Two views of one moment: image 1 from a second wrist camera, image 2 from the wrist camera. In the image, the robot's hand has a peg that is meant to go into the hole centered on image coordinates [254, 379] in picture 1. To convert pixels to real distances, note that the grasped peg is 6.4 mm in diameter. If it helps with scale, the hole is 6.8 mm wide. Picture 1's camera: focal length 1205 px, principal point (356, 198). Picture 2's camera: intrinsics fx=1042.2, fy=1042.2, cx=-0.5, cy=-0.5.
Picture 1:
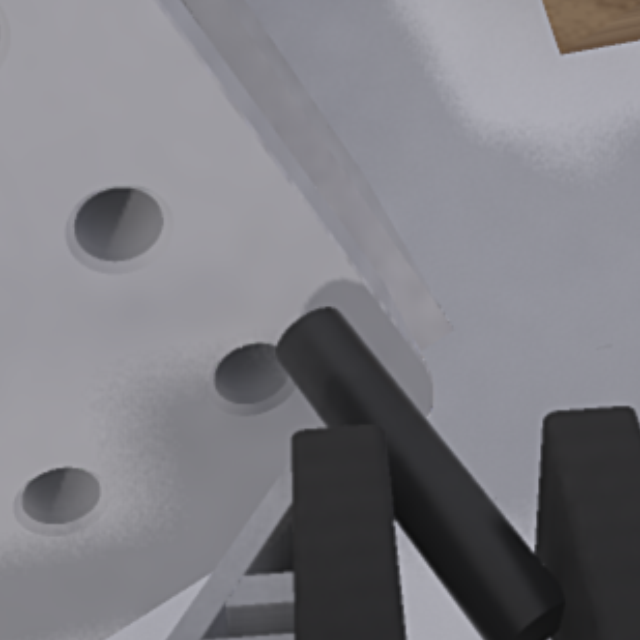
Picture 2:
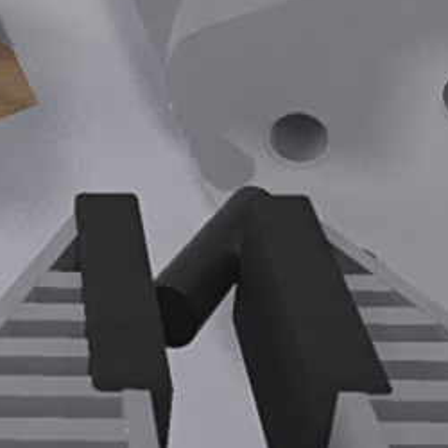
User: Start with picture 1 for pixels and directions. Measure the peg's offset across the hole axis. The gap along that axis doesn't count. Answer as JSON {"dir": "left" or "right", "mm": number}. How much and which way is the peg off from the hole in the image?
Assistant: {"dir": "right", "mm": 6}
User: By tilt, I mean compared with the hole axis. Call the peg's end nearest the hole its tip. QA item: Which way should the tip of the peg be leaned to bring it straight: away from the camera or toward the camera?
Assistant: The tip should be leaned 16° away from the camera.
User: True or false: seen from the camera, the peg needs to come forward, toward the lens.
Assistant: False
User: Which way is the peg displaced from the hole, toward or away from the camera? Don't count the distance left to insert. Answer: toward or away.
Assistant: toward
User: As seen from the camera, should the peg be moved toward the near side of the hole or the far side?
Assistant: far
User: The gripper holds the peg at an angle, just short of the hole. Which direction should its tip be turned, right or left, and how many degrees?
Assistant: Right, 13 degrees
